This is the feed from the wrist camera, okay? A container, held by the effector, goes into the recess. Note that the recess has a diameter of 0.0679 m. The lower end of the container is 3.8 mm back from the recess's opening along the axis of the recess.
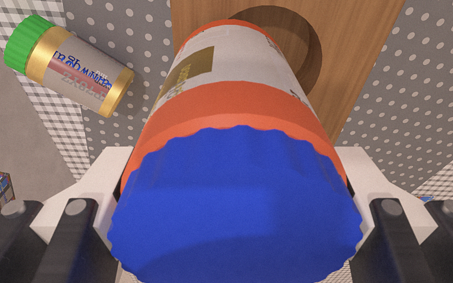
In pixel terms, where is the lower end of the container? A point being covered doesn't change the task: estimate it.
(229, 78)

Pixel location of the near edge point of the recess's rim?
(260, 5)

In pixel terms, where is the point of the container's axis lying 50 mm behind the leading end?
(231, 127)

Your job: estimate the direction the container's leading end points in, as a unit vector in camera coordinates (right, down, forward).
[-0.03, -0.63, 0.78]

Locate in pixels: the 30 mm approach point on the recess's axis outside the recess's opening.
(267, 98)

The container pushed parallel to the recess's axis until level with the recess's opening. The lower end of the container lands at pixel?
(230, 75)

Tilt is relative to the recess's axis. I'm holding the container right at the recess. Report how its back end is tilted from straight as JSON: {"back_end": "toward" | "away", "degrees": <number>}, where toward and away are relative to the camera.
{"back_end": "toward", "degrees": 4}

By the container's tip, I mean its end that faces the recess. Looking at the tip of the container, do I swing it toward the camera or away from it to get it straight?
Toward

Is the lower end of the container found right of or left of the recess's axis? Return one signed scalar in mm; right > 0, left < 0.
-18.9

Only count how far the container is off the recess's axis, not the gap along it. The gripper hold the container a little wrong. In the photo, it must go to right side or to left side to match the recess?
Right side

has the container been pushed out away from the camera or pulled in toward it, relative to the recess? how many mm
pushed out away from the camera, 1.1 mm

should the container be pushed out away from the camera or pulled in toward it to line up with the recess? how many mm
pulled in toward the camera, 1.1 mm
